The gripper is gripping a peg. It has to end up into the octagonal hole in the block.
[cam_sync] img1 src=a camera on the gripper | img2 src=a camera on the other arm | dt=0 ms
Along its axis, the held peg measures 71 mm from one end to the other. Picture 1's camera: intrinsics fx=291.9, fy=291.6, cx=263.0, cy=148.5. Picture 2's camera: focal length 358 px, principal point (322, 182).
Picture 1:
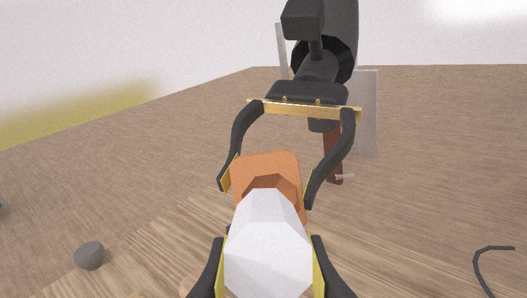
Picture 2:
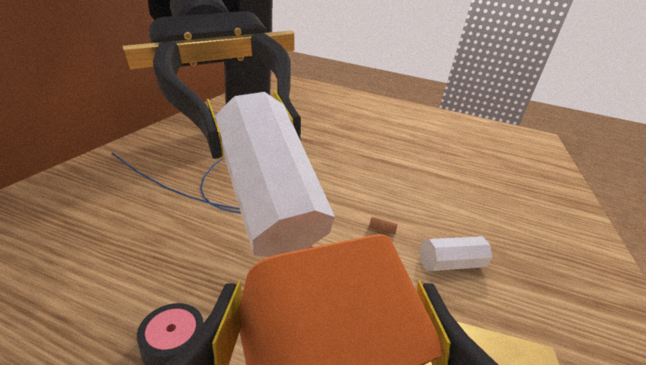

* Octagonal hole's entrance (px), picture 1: (270, 202)
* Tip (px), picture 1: (265, 215)
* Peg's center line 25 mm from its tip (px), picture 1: (265, 228)
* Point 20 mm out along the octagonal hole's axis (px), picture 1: (270, 209)
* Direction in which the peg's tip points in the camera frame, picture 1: [-0.01, -0.06, 1.00]
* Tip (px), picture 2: (294, 236)
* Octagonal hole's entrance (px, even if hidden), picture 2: (302, 286)
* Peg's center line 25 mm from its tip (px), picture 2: (276, 189)
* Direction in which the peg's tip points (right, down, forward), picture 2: [0.36, 0.78, -0.50]
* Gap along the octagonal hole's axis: 23 mm
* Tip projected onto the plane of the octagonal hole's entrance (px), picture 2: (311, 286)
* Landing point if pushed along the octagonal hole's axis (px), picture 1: (265, 206)

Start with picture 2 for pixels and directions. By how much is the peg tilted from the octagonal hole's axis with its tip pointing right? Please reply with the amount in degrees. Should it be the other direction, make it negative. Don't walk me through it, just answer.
2

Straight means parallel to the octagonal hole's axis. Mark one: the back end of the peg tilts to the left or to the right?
left

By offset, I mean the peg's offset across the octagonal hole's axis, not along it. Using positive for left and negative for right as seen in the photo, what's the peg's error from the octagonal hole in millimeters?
-3 mm

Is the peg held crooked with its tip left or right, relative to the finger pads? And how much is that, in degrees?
0°

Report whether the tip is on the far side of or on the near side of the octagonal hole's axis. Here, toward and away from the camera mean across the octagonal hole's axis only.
Far side
